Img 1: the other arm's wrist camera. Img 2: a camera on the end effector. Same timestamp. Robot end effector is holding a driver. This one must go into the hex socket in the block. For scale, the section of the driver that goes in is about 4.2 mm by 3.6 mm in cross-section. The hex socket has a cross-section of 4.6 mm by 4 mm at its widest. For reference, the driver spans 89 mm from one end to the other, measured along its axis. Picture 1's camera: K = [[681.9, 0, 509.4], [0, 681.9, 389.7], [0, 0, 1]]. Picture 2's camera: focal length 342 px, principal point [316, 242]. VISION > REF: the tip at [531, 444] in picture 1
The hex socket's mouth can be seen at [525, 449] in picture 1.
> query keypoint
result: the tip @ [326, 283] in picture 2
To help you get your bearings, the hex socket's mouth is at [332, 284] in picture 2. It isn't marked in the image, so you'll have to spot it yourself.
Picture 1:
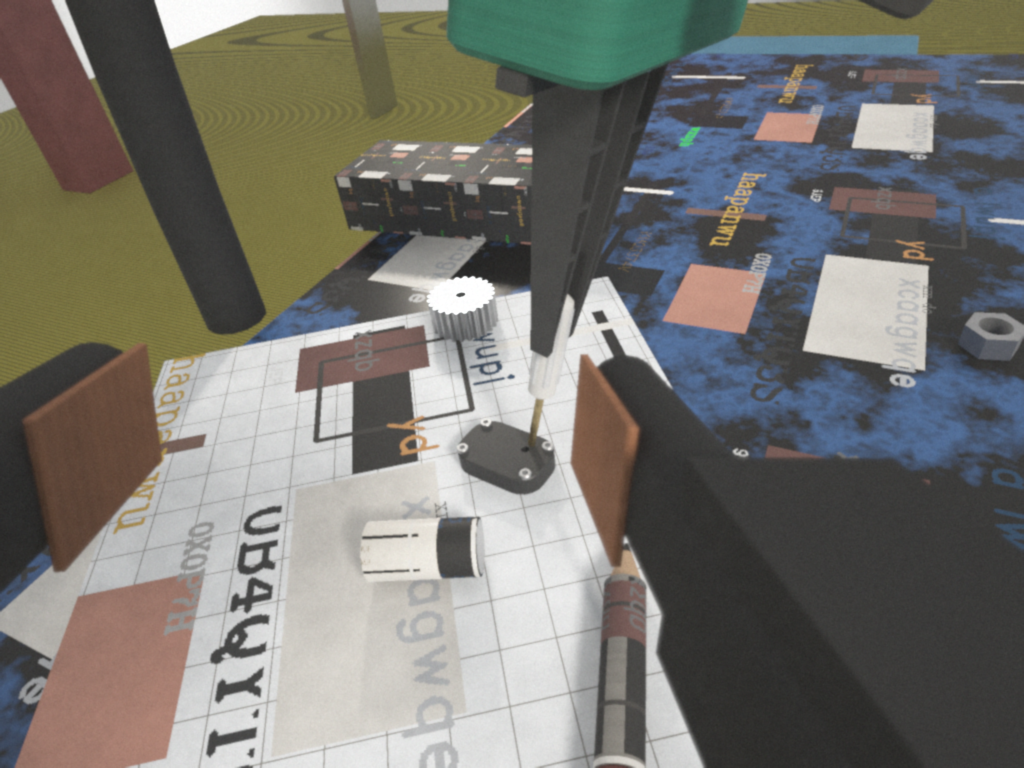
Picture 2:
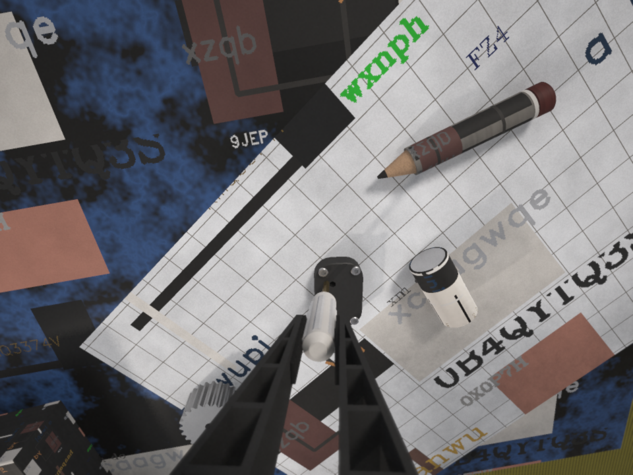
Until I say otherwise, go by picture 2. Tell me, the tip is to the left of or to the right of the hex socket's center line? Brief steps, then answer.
Tip at [326, 283], hex socket at [332, 284]
Gap along the axis ≈ 0.5 mm
Pushed straight in, it lands at [326, 283]
Its miss has a component of 5.5 px to the left
Scale that way ≈ 1.52 px/mm
Offset = 5.5 / 1.52 = 3.6 mm
So: left
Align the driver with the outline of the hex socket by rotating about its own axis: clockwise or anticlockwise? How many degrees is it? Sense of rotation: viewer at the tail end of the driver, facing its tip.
Hard to tell from this view: somewhere between 10° clockwise and 26° anticlockwise. A closer look or another angle would help.
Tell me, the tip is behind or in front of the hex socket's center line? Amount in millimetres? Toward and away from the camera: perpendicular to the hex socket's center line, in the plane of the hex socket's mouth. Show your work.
Picture 2: tip at [326, 283], hex socket at [332, 284]
Picture 1: tip at [531, 444], hex socket at [525, 449]
Let g be the gap along the axis, d the offset away from picture 2's camera, and s the offset to the right in picture 2
s ≈ -3.7 mm
In picture 2 it looks -1.5 mm out along the axis: 0.49 g + 0.87 d + 0.01 s = -1.5
In picture 1 it looks 2.0 mm out along the axis: 0.71 g + 0.33 d - 0.62 s = 2.0
Solving: g = 0.5 mm, d = -2.0 mm
So: in front, 2.0 mm
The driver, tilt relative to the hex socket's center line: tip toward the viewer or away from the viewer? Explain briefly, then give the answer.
If it were straight, the driver would be seen about 29° from end-on
It's seen about 18° from end-on
Its tail end leans 29 - 18 = 11° toward the viewer, so its tip points away from the viewer
So: away
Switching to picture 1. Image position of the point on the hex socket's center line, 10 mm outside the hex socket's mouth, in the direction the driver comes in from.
[523, 434]
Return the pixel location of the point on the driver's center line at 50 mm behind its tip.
[546, 366]
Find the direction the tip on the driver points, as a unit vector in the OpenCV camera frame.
[-0.12, 0.76, 0.63]
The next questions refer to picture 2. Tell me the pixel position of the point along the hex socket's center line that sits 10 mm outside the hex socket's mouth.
[334, 292]
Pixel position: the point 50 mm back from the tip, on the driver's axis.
[322, 313]
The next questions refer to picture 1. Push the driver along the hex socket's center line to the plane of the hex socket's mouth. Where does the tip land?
[531, 445]
